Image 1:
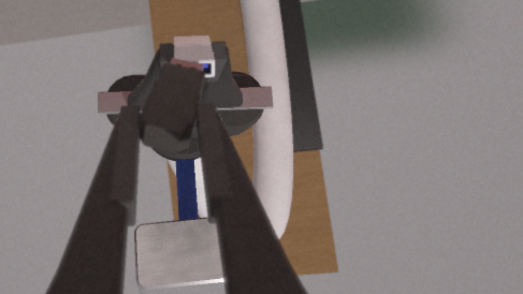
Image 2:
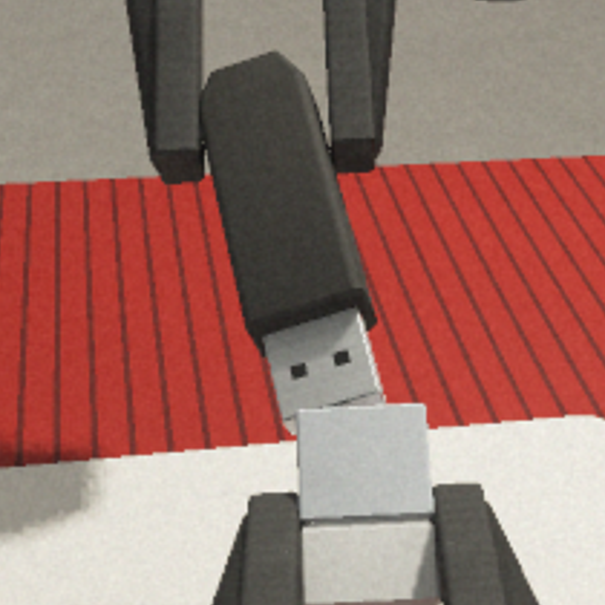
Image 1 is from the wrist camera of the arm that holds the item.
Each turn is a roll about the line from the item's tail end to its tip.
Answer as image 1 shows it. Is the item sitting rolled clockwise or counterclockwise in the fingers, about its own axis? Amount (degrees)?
clockwise, 11 degrees

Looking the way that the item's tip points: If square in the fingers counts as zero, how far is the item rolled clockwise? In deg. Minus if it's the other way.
11
